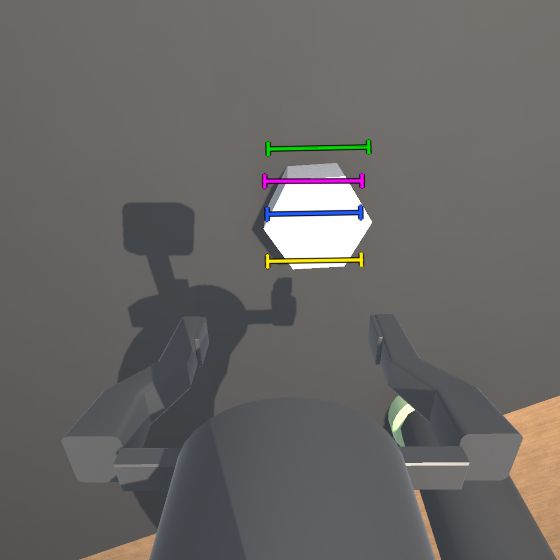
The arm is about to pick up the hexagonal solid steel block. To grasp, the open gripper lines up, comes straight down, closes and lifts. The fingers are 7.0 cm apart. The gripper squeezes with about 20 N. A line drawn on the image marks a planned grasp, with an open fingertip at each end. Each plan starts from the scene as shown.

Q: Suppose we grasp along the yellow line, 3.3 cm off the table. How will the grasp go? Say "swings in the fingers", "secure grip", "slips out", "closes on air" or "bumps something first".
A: slips out

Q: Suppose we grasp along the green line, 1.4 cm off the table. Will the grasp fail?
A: Yes.
